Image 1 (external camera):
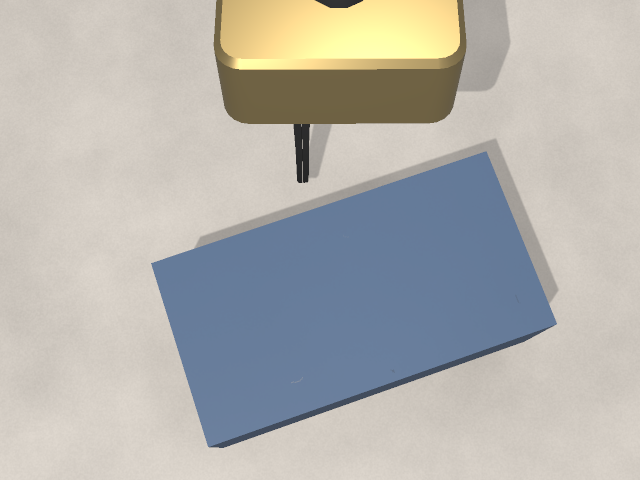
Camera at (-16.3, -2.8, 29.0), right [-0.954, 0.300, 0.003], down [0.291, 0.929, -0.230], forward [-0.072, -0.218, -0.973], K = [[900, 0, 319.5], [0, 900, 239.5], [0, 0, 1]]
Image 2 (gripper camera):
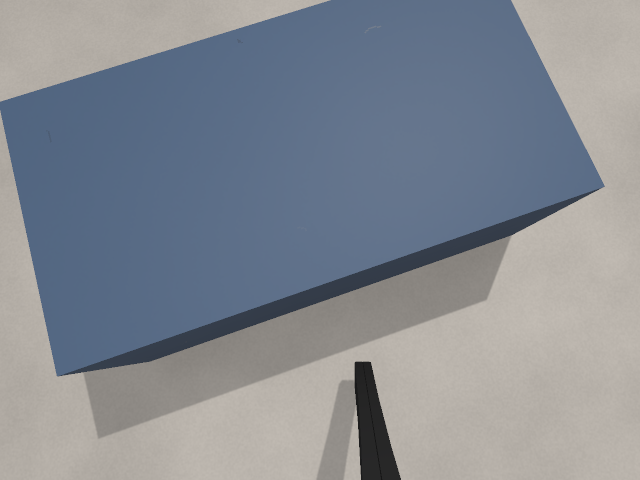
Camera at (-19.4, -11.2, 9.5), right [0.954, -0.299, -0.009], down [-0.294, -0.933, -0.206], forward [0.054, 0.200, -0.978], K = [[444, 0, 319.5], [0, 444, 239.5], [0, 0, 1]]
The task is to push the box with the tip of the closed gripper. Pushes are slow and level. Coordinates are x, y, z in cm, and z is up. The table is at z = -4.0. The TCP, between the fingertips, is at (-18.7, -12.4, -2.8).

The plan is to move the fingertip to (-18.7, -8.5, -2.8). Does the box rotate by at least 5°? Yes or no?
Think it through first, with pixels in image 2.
The push goes from (362, 370) to (317, 233).
In image 2, it goes mostly up.
The center of mass is at (299, 180). Projected to the push's height, it's at (301, 192).
The push's line passes through the center of mass.
Pushing up, through the center of mass, slides it with almost no turn.
Answer: No

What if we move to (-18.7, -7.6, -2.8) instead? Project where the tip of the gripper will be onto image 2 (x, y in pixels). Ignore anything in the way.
(308, 203)

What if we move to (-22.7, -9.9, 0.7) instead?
(141, 322)

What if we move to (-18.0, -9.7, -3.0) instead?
(354, 266)
